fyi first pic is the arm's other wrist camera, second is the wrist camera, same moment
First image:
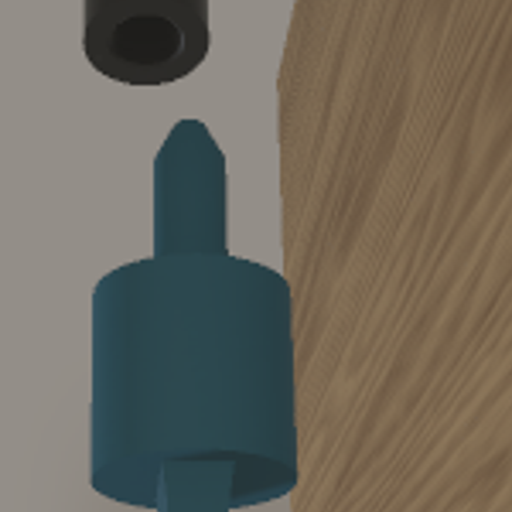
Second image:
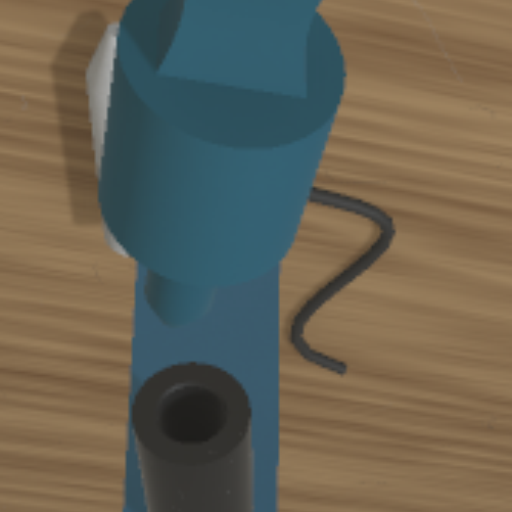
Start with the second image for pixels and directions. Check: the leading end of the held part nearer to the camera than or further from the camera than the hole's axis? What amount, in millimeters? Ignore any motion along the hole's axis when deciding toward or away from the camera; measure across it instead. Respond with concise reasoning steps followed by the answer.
The second image: leading end at (174, 314), hole at (191, 413)
The first image: leading end at (189, 127), hole at (146, 42)
Let g be the gap along the axis, d the offset away from the second image's camera, and s the offset to the right in the second image
s ≈ -0.7 mm
In the second image it looks 9.3 mm out along the axis: 0.52 g + 0.85 d = 9.3
In the first image it looks 7.6 mm out along the axis: 0.72 g - 0.05 d + 0.69 s = 7.6
Solving: g = 11.5 mm, d = 3.9 mm
So: Further, 3.9 mm
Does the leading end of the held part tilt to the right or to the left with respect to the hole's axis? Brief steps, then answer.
Leading end at (174, 314)
30 mm back along its center line: (225, 88)
If it were straight, that would be at (149, 81)
The difference has a component of 75.5 px to the right
At about 13.24 px/mm, that's 75.5 / 13.24 = 5.7 mm
Its back end leans asin(5.7 / 30) = 11° that way, so its leading end points to the left
So: Left
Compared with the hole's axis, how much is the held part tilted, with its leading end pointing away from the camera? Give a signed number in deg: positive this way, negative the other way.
1
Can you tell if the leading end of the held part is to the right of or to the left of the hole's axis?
Left
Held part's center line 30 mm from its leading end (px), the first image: (193, 442)
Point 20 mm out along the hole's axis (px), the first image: (148, 208)
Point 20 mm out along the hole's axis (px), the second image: (179, 294)
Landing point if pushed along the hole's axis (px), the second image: (181, 381)
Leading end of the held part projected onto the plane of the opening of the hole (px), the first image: (186, 34)
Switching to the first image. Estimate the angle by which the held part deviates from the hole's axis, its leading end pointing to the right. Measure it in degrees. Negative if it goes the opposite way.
1
